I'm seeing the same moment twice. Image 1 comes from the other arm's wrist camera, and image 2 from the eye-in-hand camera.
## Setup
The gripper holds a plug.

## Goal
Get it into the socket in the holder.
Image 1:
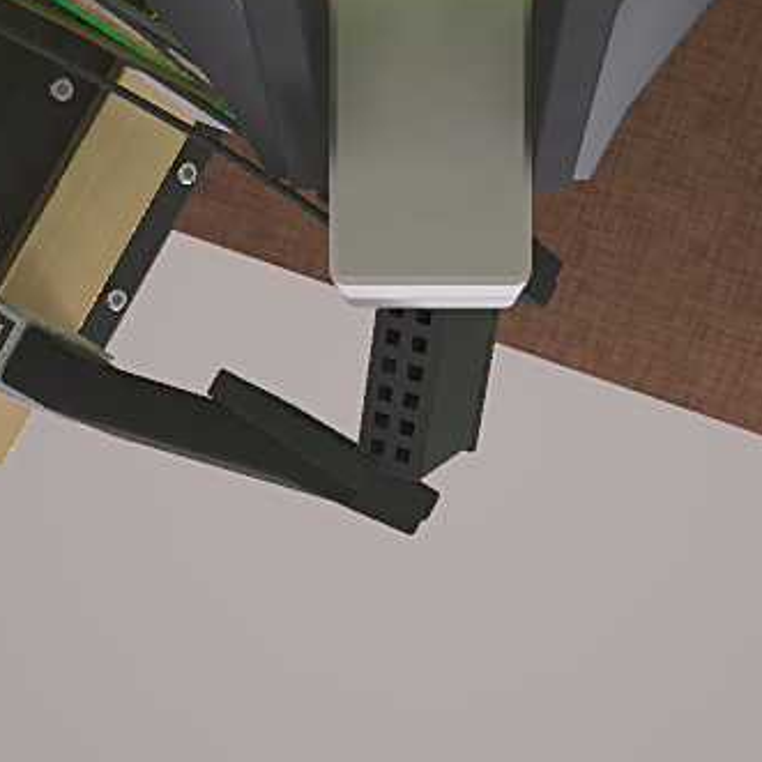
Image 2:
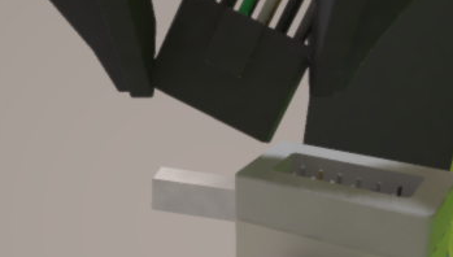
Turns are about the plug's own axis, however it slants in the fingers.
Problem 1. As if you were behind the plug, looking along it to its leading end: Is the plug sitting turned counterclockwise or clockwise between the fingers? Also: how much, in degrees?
clockwise, 12 deg
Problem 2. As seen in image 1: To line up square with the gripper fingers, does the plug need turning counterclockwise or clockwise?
clockwise
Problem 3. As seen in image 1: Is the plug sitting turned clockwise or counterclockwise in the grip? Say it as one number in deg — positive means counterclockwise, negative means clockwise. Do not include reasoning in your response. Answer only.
12
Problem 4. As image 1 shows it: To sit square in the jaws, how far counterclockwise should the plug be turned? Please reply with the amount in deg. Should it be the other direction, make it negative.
-12
